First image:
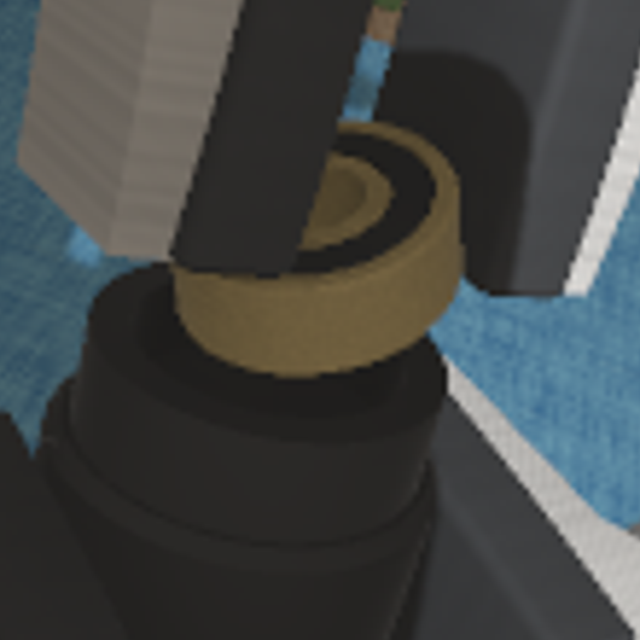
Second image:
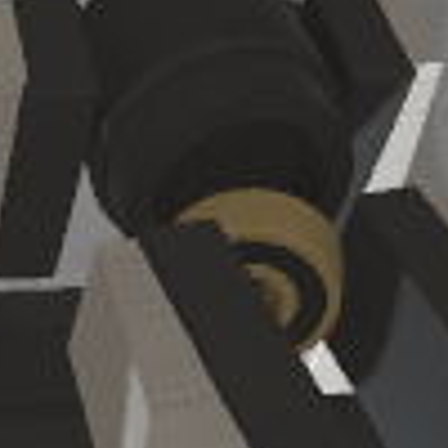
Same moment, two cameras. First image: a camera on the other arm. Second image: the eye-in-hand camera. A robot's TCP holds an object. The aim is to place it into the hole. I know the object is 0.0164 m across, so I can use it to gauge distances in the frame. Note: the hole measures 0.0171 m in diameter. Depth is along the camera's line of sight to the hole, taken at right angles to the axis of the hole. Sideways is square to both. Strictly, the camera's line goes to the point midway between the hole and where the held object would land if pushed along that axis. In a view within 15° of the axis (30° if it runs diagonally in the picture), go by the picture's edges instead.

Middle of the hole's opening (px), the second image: [241, 197]
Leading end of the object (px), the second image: [250, 263]
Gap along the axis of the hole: 5.4 mm

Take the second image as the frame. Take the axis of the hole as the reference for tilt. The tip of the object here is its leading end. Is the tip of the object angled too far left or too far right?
Too far right

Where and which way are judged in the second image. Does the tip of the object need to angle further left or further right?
Further left
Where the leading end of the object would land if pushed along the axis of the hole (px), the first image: [297, 366]
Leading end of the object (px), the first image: [318, 277]
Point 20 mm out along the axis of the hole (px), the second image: [310, 361]

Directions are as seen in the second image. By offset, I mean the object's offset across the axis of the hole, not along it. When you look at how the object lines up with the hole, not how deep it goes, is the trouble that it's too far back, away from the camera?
Yes

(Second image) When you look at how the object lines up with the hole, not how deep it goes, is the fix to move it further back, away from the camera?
No
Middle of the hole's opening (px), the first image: [270, 340]

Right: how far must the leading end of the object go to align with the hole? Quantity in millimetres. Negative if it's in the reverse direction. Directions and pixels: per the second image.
1.6

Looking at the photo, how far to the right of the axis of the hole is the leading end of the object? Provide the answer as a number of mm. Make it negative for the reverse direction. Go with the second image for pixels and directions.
-1.6
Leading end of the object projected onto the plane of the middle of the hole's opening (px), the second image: [233, 223]
